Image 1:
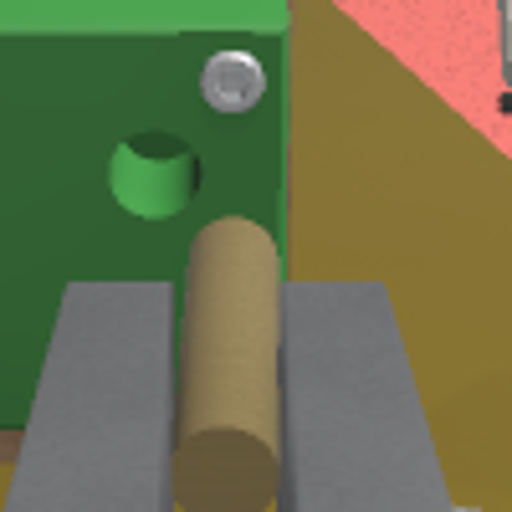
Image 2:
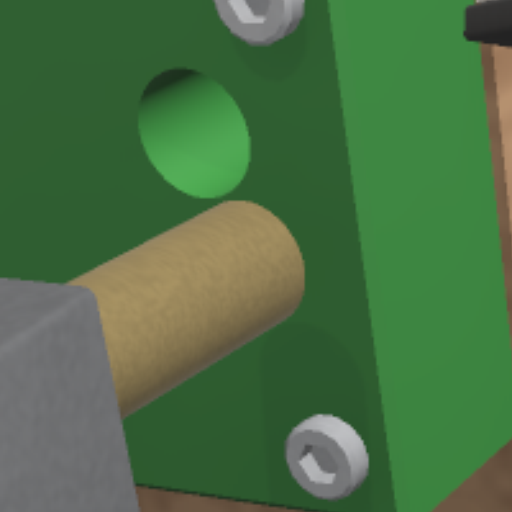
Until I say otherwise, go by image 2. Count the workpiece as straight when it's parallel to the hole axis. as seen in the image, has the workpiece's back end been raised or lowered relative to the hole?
it's been raised.
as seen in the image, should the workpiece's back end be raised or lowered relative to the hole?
it should be lowered.
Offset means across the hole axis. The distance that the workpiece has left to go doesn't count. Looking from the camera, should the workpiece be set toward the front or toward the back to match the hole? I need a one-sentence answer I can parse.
It should be set toward the back.
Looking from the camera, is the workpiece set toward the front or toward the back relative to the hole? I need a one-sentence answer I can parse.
It is set toward the front.
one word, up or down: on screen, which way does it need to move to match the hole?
up
